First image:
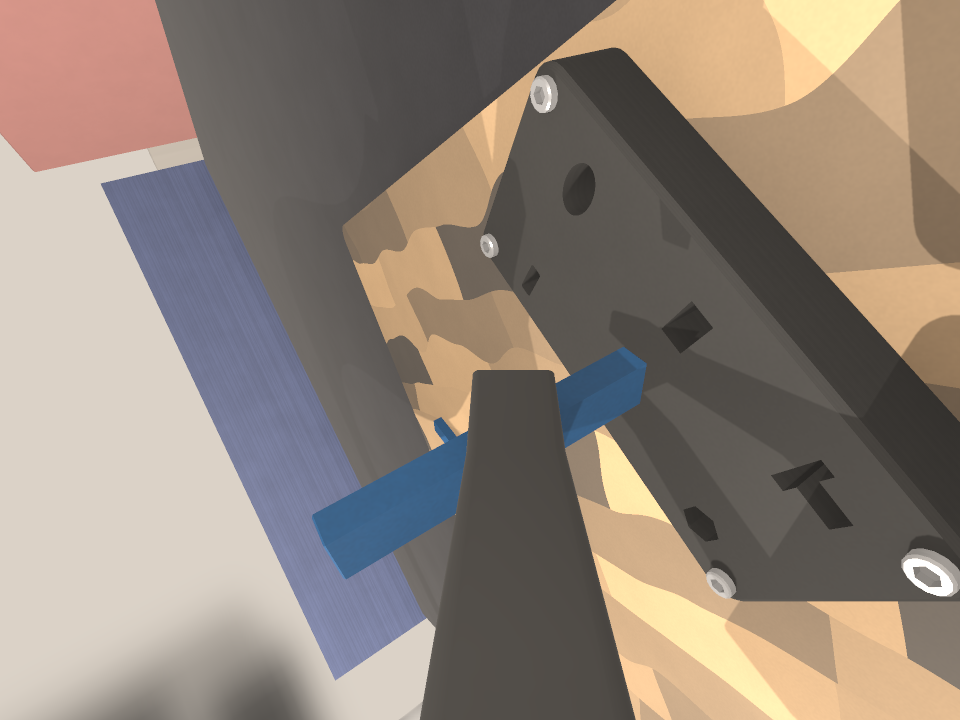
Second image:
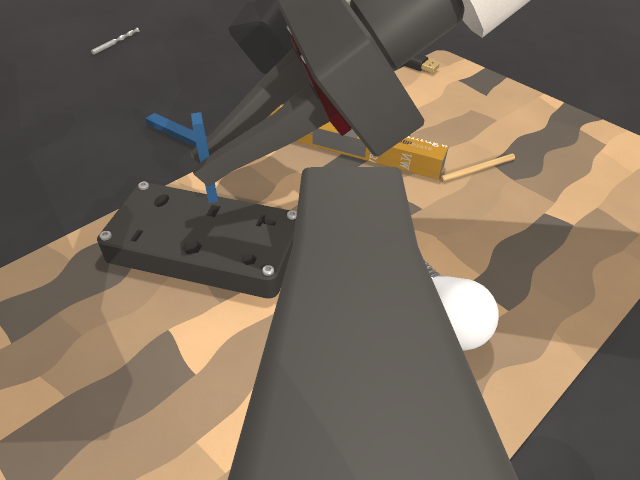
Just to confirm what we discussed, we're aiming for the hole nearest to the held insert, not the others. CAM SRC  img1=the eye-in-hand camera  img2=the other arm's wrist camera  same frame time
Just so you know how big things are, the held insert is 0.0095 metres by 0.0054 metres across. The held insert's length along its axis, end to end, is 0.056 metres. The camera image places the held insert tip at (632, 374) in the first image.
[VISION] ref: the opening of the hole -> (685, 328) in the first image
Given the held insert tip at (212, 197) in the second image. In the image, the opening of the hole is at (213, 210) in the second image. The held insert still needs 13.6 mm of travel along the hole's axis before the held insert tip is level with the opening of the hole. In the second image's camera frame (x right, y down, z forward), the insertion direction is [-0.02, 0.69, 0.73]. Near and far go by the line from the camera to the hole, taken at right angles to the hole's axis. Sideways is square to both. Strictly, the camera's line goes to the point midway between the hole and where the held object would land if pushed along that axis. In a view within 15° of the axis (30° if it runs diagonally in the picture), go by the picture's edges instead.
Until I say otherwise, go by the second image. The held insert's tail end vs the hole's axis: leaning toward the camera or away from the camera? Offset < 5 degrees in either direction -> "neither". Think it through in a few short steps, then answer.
If it were straight, the held insert would be seen about 50° from end-on
It's seen about 47° from end-on
Its tail end leans 50 - 47 = 3° toward the camera, so its leading end points away from the camera
So: neither
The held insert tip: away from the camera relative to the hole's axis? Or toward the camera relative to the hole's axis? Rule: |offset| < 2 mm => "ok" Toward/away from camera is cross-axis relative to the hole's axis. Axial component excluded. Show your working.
The second image: leading end at (212, 197), hole at (213, 210)
The first image: leading end at (632, 374), hole at (685, 328)
Let g be the gap along the axis, d the offset away from the second image's camera, and s the offset to the right in the second image
s ≈ 0.8 mm
In the second image it looks 8.0 mm out along the axis: 0.75 g + 0.66 d = 8.0
In the first image it looks 11.2 mm out along the axis: 0.72 g - 0.56 d - 0.41 s = 11.2
Solving: g = 13.5 mm, d = -3.2 mm
So: Toward
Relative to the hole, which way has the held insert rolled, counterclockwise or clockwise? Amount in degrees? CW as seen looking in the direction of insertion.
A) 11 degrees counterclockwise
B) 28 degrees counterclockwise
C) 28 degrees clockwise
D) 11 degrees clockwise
B
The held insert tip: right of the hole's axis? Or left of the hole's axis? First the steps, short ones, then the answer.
Leading end at (212, 197), hole at (213, 210)
Gap along the axis ≈ 13.6 mm
Pushed straight in, it lands at (215, 214)
Its miss has a component of 1.4 px right
Scale that way ≈ 1.67 px/mm
Offset = 1.4 / 1.67 = 0.8 mm
So: Right
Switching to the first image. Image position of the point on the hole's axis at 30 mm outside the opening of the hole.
(557, 399)
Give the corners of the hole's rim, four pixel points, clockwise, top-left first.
(661, 328), (691, 300), (713, 328), (680, 353)
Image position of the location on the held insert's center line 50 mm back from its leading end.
(365, 527)
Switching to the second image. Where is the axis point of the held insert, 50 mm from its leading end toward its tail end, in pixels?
(198, 127)
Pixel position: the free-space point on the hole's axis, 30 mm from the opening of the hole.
(207, 171)
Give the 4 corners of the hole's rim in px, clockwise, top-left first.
(212, 204), (221, 206), (214, 217), (205, 215)
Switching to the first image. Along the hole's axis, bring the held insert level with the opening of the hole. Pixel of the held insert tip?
(685, 344)
